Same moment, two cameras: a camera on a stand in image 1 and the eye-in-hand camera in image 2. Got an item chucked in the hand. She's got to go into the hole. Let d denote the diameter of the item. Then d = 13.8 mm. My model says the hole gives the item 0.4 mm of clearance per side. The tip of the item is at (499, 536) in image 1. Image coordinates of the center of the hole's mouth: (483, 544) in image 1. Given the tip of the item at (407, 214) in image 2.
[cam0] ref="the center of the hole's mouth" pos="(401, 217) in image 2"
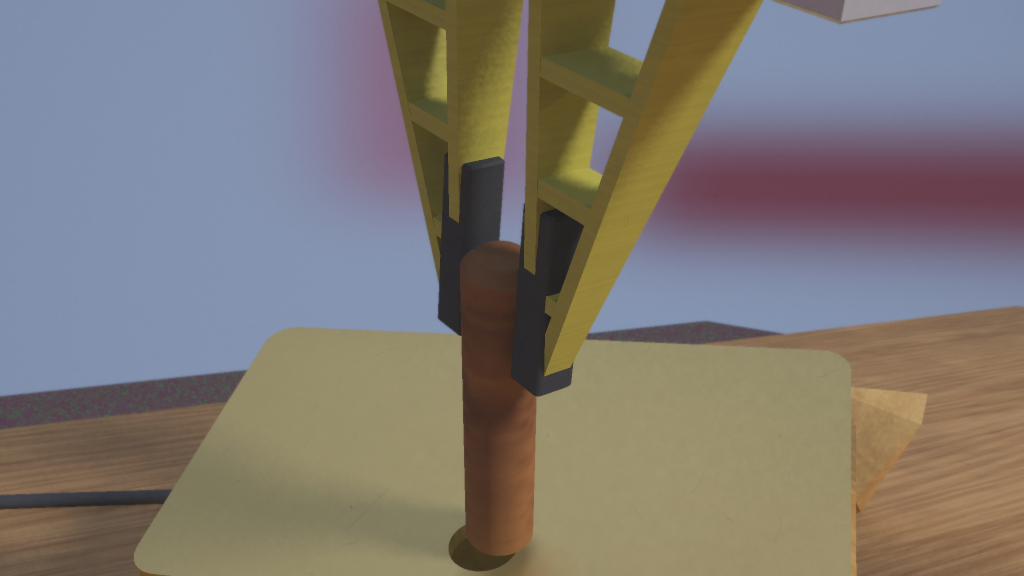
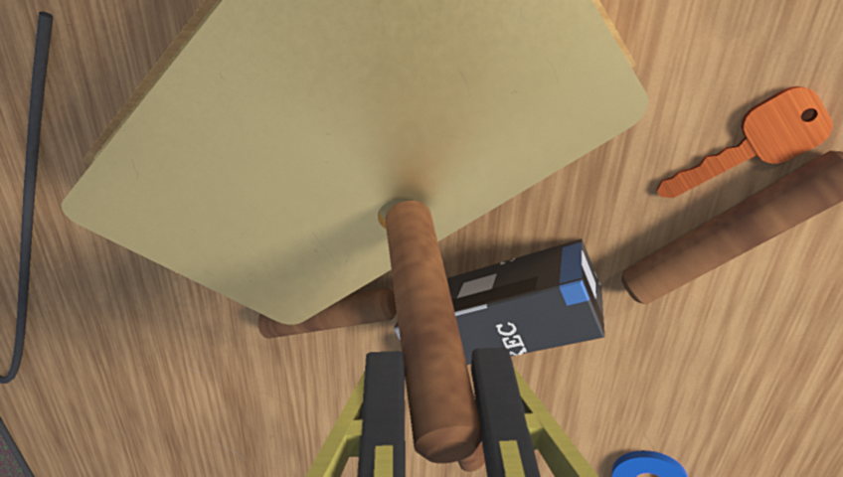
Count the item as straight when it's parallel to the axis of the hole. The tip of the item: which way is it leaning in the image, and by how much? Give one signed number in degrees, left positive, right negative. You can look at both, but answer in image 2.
7°

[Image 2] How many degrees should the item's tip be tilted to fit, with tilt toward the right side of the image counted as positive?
7°

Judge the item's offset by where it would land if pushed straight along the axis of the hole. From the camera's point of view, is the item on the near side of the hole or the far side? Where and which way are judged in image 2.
The near side.

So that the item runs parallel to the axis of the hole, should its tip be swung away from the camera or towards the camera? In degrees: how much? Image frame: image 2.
Towards, 4°

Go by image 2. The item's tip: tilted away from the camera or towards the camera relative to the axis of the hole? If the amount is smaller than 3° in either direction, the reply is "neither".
Away
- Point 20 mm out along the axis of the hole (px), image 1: (470, 472)
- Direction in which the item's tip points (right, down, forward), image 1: [-0.01, 0.79, 0.61]
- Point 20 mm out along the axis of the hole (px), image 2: (400, 267)
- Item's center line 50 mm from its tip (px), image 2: (433, 359)
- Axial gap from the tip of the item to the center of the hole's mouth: 1.9 mm
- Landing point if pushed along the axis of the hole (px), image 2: (407, 210)
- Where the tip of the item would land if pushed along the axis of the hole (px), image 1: (500, 542)

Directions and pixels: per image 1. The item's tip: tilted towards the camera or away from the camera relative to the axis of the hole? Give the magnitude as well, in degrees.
Away, 4°
